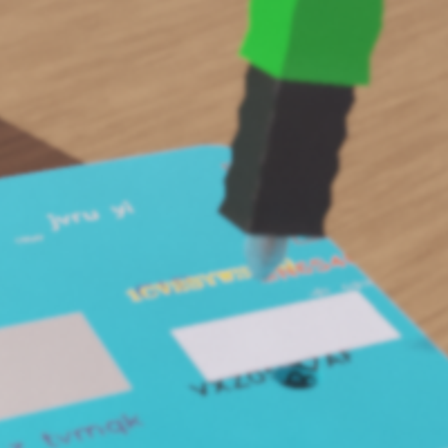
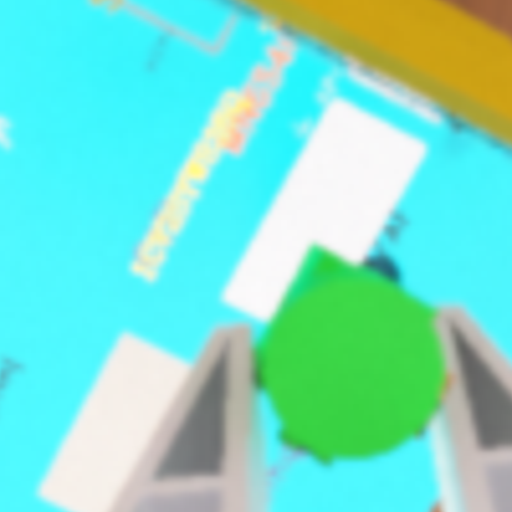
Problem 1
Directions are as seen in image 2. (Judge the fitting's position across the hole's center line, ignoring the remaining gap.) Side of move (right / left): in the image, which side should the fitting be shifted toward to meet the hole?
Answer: Right

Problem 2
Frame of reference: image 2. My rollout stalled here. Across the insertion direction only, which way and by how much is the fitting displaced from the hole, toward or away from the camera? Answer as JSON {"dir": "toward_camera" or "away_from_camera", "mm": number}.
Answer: {"dir": "toward_camera", "mm": 1.4}

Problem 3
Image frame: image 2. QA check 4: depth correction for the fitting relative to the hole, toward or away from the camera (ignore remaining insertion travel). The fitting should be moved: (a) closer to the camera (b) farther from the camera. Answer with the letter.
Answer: b

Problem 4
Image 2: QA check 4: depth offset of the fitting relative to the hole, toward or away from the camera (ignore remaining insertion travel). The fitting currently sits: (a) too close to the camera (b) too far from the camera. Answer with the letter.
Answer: a

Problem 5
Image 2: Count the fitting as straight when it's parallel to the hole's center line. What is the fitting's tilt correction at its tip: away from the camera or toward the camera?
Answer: The tip needs 15° toward the camera.

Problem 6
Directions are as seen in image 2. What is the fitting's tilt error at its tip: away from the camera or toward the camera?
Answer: The tip is off by 15° away from the camera.
